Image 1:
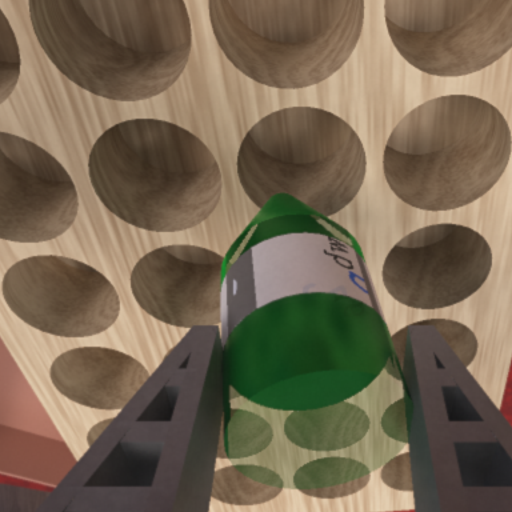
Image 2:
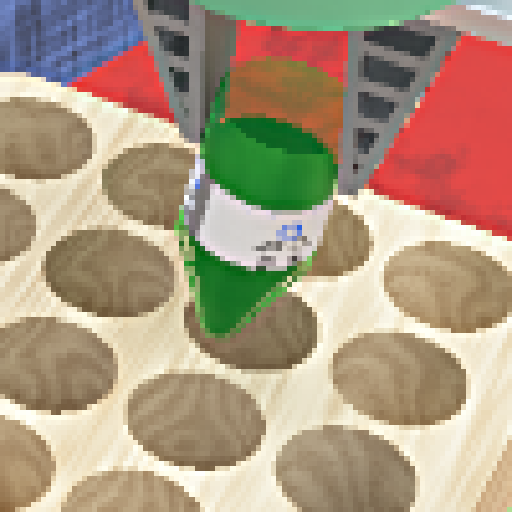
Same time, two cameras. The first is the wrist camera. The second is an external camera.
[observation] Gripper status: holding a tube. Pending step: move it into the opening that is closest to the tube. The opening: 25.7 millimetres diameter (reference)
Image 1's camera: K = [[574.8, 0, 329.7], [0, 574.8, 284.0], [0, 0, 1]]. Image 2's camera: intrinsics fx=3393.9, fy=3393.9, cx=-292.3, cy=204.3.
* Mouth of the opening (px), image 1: (302,168)
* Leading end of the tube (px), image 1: (281,206)
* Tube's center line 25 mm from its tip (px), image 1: (295,284)
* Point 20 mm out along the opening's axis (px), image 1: (304,226)
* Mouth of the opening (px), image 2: (252,324)
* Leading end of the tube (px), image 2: (216,328)
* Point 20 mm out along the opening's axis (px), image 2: (267,245)
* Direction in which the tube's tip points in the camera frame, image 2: [-0.12, 0.72, 0.68]
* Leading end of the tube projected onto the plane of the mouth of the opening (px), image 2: (215,337)
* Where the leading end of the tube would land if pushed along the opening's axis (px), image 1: (281,199)
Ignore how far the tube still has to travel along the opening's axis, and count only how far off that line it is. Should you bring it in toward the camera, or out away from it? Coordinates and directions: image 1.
In toward the camera
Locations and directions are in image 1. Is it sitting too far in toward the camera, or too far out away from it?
Too far out away from it
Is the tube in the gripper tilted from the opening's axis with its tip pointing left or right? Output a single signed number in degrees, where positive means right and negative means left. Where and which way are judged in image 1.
-6
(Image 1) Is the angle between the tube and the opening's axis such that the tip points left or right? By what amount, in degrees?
6 deg left
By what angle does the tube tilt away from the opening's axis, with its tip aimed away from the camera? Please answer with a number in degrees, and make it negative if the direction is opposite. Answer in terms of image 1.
1
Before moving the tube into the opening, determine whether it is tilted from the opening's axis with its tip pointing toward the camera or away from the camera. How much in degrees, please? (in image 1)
1 deg away
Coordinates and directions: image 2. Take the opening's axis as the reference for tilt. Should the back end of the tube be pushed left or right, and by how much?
Left, 6°
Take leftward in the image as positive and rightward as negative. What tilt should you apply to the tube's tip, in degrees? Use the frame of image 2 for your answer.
-6°
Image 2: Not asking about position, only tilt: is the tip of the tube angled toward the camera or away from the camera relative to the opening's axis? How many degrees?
1 deg away
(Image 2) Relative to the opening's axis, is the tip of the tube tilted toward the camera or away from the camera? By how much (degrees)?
1 deg away
